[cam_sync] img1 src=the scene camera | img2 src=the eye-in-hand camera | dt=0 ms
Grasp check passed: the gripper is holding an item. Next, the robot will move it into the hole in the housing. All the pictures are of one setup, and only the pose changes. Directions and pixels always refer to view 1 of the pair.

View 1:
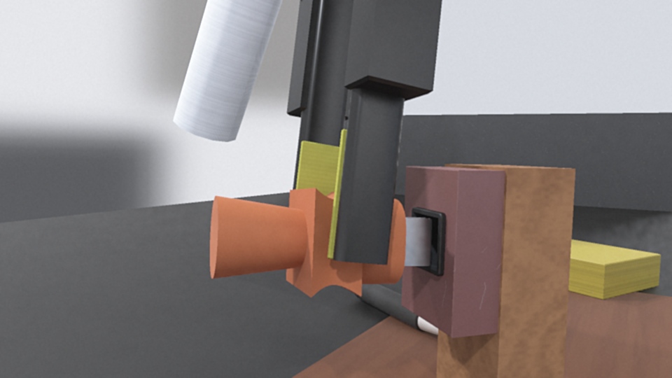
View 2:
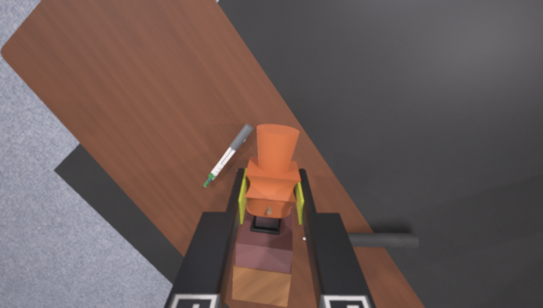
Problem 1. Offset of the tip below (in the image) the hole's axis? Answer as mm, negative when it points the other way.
0.0
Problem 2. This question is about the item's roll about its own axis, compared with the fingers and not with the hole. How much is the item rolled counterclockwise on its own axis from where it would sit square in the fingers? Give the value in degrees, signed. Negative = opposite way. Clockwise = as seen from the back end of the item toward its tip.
0
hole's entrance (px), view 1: (424, 240)
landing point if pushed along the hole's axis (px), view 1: (424, 240)
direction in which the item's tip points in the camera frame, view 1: [0.95, 0.05, 0.31]

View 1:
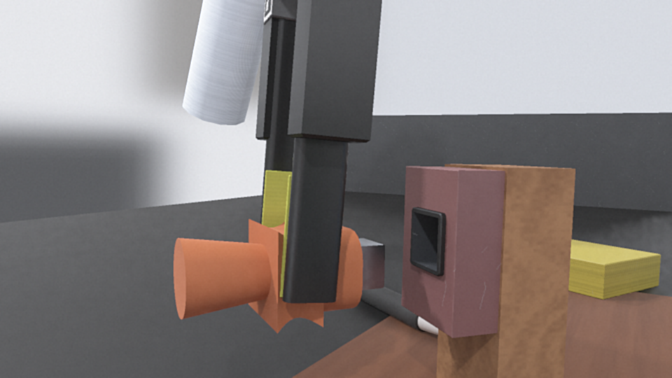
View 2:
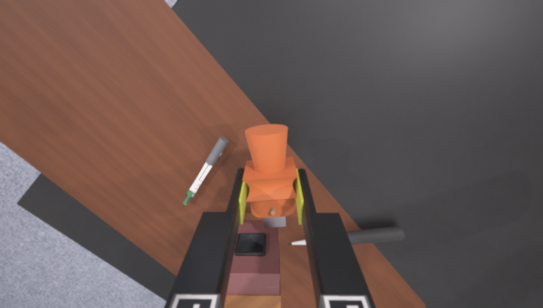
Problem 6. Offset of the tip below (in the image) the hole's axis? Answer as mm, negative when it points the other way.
7.6
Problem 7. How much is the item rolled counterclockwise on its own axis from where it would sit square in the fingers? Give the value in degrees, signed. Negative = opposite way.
1
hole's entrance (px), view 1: (424, 240)
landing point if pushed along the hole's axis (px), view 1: (401, 260)
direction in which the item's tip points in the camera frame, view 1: [0.91, -0.01, 0.42]

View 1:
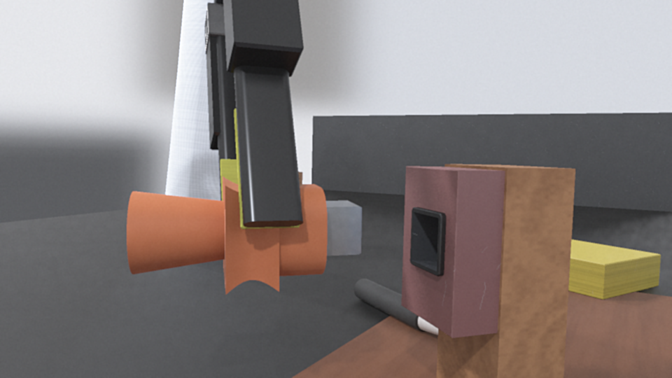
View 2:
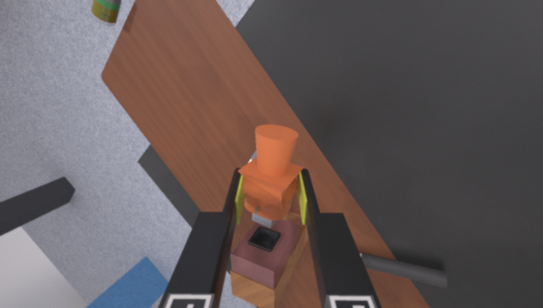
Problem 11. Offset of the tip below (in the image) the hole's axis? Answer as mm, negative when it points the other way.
-6.0
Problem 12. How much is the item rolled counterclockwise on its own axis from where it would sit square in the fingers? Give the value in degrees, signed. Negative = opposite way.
-26
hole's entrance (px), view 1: (424, 240)
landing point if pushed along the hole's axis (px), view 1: (419, 224)
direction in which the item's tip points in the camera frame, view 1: [0.97, -0.01, 0.24]

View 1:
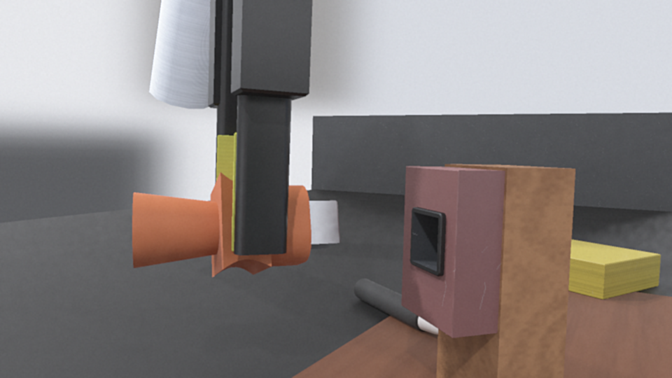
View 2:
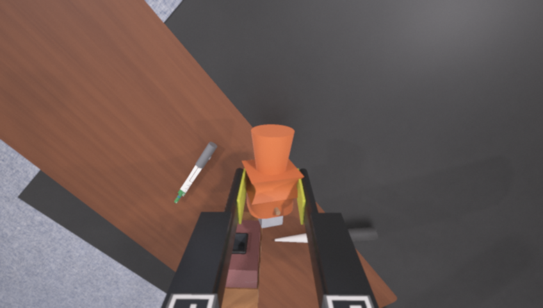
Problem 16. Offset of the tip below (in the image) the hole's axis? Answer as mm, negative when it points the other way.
-7.1
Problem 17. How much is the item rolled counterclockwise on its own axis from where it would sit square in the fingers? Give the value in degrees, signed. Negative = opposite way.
18
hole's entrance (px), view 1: (424, 240)
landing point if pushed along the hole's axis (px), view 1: (391, 223)
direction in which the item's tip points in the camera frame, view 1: [0.94, 0.00, 0.34]

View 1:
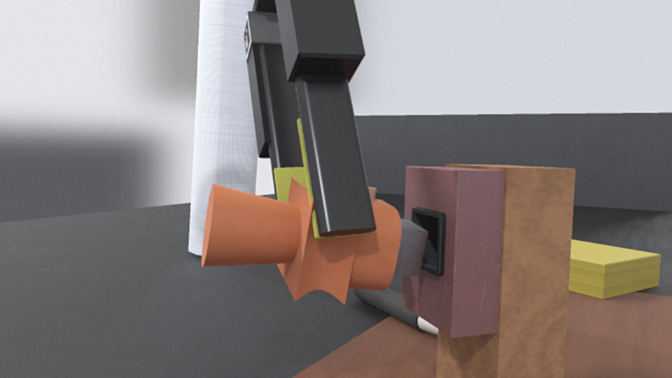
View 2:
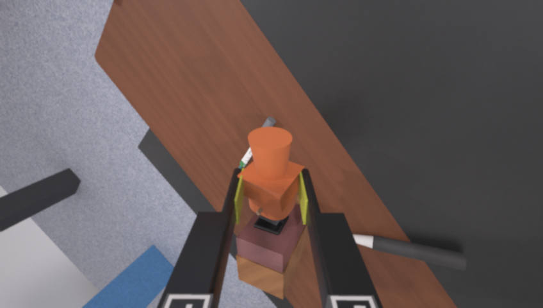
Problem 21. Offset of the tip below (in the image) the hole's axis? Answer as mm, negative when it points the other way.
2.5
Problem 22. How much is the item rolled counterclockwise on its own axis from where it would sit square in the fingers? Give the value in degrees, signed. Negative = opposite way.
-31
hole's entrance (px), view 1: (424, 240)
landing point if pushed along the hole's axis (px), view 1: (424, 246)
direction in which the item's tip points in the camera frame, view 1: [0.94, 0.13, 0.30]

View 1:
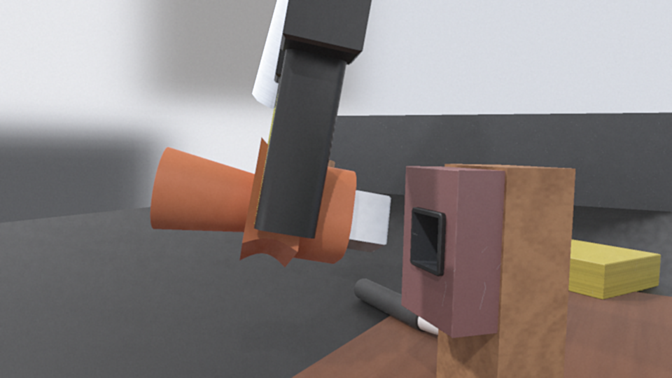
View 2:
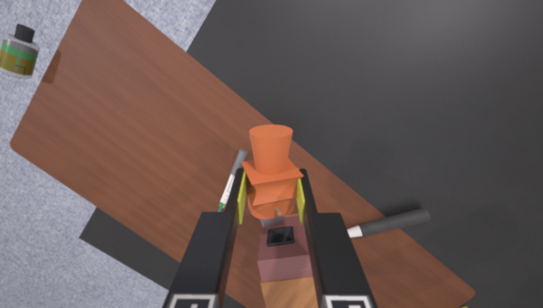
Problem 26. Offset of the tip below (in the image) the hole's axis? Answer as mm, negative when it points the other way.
-5.9
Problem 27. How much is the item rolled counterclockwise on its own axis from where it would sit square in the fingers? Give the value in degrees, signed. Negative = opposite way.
18
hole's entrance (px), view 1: (424, 240)
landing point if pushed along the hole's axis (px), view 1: (431, 224)
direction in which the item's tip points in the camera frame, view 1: [0.97, 0.17, 0.16]
